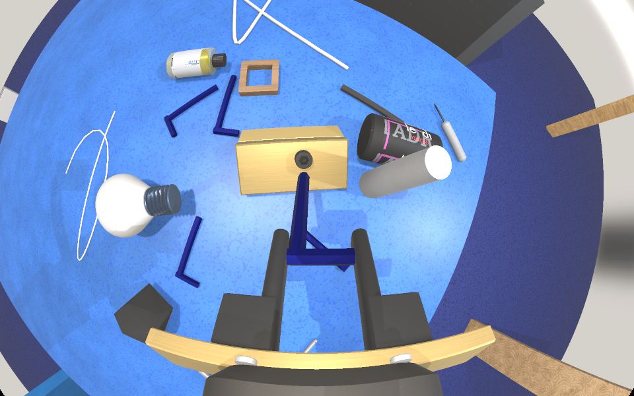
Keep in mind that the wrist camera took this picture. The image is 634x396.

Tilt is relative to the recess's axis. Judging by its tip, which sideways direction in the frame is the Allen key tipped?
Right
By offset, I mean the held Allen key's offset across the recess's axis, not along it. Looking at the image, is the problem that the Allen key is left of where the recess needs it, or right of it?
It's left of it.
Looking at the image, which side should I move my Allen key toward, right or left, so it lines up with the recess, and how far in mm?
Right, 4.0 mm
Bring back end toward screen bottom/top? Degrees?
Toward screen top, 12.5°
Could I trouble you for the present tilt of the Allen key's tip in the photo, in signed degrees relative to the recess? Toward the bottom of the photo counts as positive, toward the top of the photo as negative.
-12.5°
